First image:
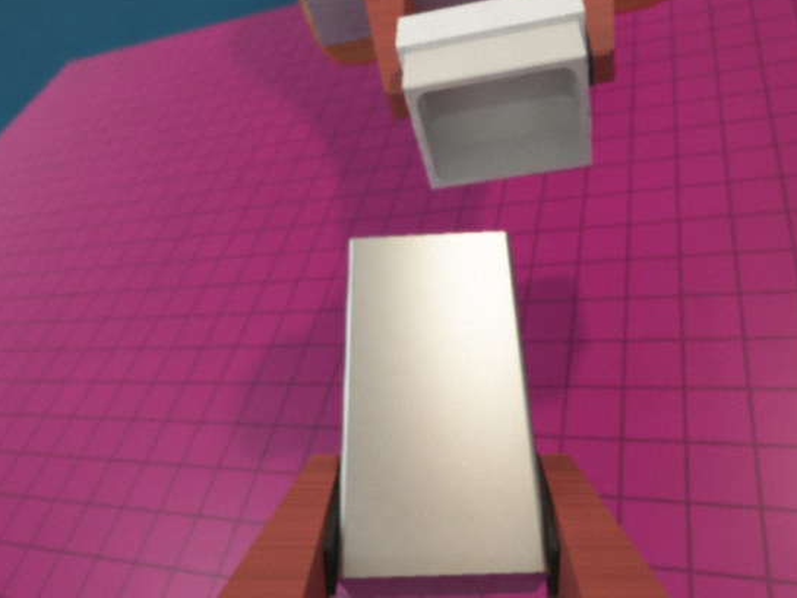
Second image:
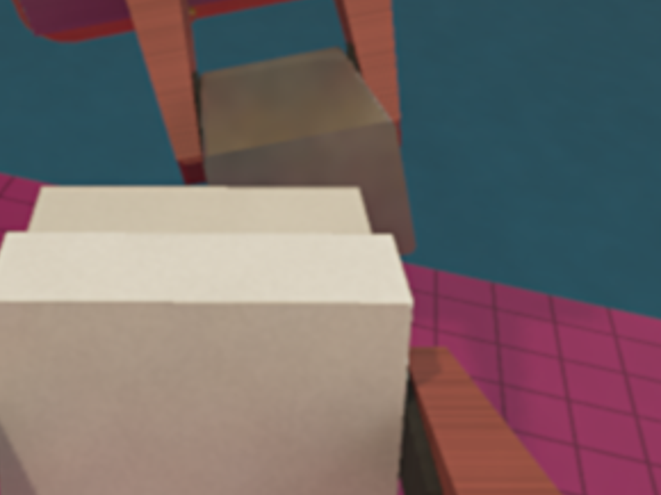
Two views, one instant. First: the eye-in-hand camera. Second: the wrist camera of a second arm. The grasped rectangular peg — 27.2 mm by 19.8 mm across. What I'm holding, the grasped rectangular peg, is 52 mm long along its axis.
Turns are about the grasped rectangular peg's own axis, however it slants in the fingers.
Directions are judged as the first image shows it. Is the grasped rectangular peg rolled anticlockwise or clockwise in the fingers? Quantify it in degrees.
0°

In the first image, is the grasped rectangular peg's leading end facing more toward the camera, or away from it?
away
